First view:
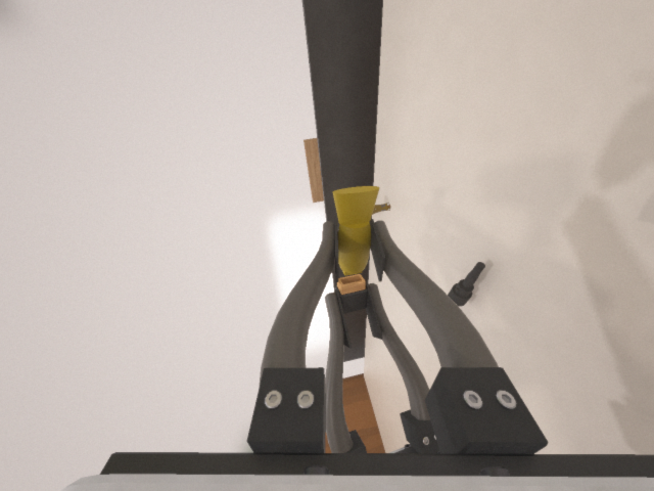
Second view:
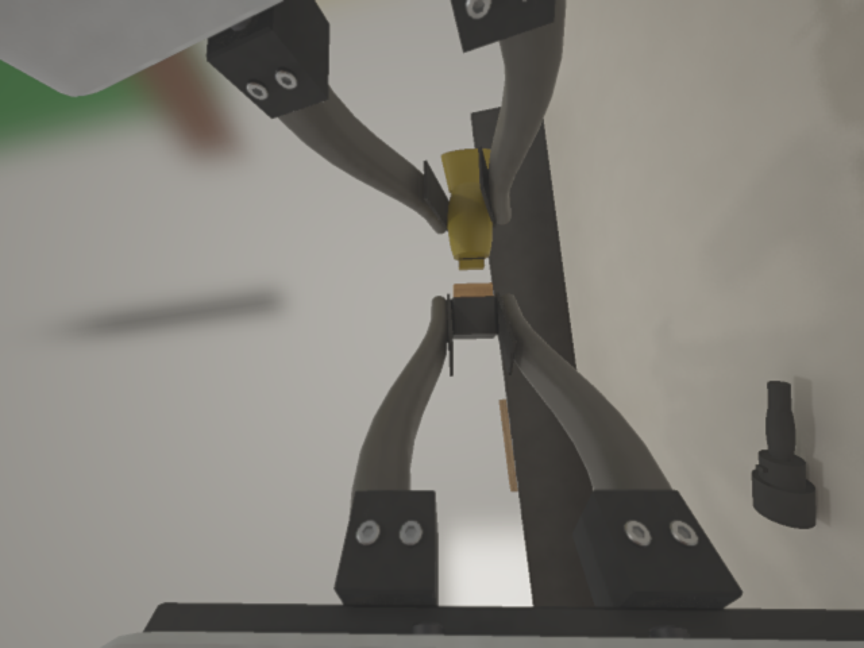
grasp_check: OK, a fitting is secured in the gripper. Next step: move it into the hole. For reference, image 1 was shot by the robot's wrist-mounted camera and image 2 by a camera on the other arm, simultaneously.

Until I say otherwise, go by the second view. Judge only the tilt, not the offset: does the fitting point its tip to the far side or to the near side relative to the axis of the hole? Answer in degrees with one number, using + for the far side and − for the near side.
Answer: 7
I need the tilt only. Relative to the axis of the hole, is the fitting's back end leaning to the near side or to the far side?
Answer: near side
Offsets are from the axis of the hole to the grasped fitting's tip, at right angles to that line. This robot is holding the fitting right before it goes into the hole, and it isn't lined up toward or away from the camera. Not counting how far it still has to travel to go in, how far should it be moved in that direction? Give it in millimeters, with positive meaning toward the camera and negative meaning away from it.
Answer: -2.4 mm
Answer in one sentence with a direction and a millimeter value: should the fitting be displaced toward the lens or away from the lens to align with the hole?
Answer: It should be displaced 2.4 mm away from the lens.
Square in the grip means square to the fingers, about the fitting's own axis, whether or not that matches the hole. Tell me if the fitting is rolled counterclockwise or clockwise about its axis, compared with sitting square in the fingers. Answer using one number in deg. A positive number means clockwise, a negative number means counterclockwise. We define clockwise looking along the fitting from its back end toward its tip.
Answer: -14
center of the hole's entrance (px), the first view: (351, 279)
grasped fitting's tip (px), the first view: (352, 272)
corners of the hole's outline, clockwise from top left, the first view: (340, 279), (358, 275), (362, 280), (343, 284)
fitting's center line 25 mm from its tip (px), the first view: (353, 241)
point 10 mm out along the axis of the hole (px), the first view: (351, 267)
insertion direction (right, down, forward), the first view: [0.05, 0.88, 0.46]
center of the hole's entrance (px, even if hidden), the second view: (471, 286)
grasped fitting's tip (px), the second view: (471, 268)
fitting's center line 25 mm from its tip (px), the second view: (469, 217)
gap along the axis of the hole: 7.9 mm
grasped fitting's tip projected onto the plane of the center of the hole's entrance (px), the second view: (472, 284)
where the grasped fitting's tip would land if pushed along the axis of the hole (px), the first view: (352, 281)
